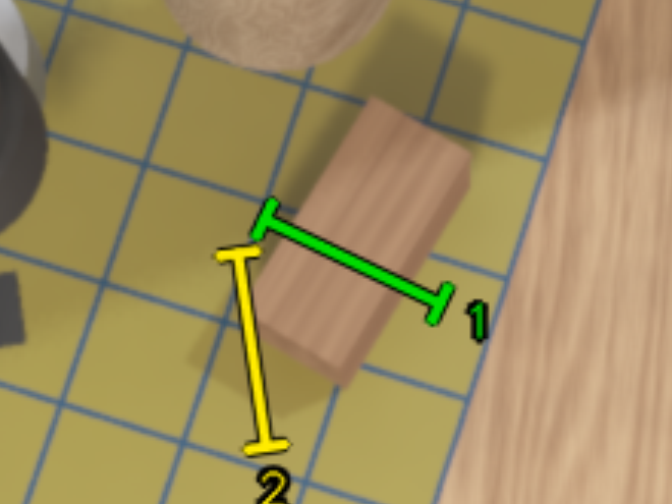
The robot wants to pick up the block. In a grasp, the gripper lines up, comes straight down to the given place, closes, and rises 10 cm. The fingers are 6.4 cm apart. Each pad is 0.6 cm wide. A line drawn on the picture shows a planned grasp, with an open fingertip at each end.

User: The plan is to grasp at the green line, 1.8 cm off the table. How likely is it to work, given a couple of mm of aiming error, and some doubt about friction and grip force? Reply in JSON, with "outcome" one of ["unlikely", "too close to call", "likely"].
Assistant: {"outcome": "likely"}
